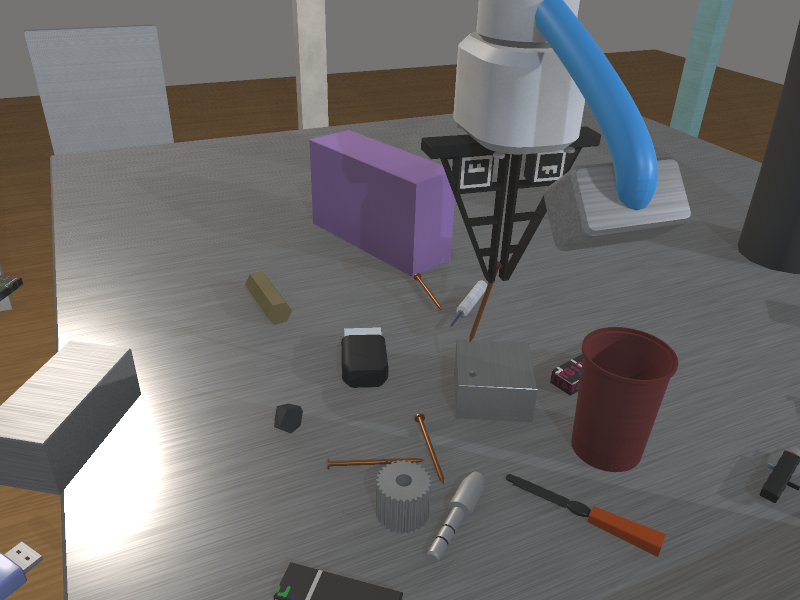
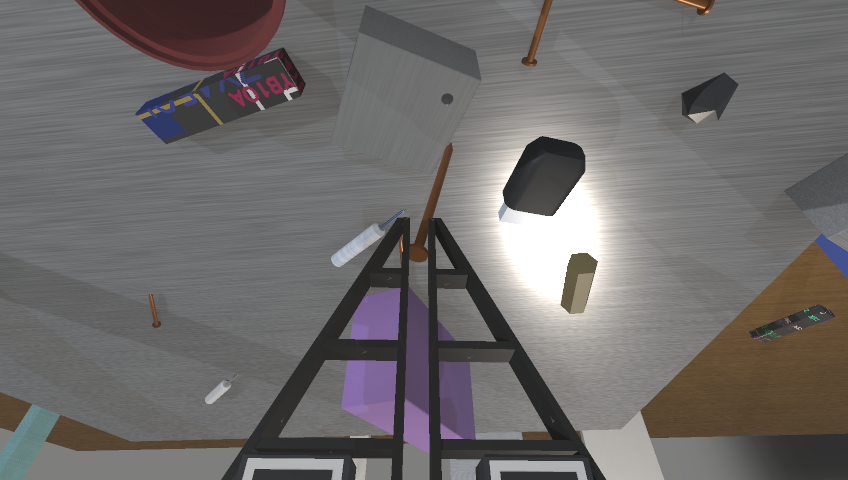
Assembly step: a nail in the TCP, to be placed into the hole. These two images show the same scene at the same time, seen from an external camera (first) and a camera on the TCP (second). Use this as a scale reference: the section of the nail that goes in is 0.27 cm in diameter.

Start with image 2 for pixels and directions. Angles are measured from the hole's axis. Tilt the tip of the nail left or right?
Left

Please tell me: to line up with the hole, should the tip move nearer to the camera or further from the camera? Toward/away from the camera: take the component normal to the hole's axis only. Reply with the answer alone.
nearer

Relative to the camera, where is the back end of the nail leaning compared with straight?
Toward the camera

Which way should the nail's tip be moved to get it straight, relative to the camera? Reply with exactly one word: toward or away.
toward
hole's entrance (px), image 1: (472, 374)
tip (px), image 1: (469, 342)
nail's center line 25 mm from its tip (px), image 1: (483, 304)
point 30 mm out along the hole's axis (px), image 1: (477, 329)
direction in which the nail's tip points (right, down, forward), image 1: [-0.24, 0.85, 0.47]
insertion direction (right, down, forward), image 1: [-0.03, 0.85, 0.52]
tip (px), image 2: (451, 143)
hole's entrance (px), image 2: (447, 99)
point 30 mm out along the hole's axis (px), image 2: (451, 150)
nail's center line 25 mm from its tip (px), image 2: (436, 190)
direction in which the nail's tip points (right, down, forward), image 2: [0.22, -0.71, 0.67]
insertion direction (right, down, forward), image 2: [0.00, -0.75, 0.66]
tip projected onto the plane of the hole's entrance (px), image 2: (448, 113)
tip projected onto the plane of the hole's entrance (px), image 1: (467, 368)
